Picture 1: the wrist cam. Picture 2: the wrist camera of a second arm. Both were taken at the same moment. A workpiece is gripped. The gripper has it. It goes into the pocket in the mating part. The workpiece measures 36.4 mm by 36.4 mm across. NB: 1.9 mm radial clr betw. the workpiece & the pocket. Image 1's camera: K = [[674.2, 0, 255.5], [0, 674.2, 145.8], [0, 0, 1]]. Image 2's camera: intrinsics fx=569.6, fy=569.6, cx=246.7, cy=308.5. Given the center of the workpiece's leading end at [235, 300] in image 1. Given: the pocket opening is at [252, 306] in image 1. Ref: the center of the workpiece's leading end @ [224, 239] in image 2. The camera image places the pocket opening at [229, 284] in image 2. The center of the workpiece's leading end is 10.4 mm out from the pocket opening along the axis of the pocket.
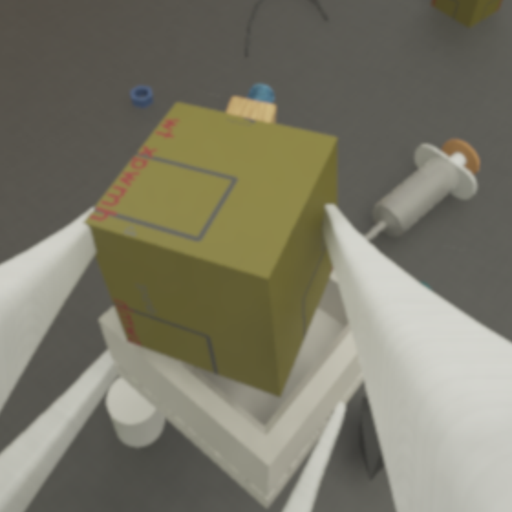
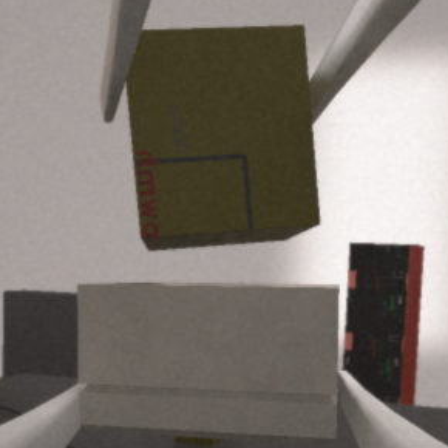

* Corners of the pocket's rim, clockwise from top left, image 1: [136, 316], [243, 215], [367, 297], [264, 422]
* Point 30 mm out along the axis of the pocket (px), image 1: [252, 233]
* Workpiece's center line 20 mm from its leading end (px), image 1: [226, 245]
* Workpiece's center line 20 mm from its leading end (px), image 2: [216, 152]
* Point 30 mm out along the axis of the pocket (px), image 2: [230, 159]
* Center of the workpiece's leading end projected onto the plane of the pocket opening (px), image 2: [224, 284]
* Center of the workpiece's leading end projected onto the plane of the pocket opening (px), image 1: [236, 323]
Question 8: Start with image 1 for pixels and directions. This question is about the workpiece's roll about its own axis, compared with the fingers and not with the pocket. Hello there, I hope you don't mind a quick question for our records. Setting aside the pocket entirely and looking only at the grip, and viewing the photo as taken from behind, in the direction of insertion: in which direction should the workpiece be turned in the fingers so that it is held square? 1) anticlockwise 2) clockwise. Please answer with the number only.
1
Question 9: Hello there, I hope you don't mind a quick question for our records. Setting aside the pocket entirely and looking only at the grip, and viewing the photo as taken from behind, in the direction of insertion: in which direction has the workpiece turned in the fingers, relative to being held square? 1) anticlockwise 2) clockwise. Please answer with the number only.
2
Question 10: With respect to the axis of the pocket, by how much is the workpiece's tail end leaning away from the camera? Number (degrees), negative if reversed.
+4
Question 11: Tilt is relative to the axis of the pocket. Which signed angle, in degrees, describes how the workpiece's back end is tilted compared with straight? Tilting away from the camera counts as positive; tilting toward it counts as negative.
+4°
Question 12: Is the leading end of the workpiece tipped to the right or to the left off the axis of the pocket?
Right
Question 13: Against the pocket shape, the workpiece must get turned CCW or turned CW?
CW
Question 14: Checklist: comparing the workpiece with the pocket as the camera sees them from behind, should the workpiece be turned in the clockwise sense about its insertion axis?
Yes
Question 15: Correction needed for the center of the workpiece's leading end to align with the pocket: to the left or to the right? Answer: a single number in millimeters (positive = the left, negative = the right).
-4.0
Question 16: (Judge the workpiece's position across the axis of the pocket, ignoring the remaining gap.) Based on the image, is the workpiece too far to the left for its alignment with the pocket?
Yes
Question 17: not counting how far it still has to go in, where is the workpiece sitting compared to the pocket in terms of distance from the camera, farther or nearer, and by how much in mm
nearer, 4.5 mm
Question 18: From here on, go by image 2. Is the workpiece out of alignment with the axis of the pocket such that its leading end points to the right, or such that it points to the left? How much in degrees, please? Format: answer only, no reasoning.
6 degrees right
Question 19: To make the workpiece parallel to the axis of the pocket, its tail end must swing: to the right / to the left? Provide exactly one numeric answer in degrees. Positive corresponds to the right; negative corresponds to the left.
+6
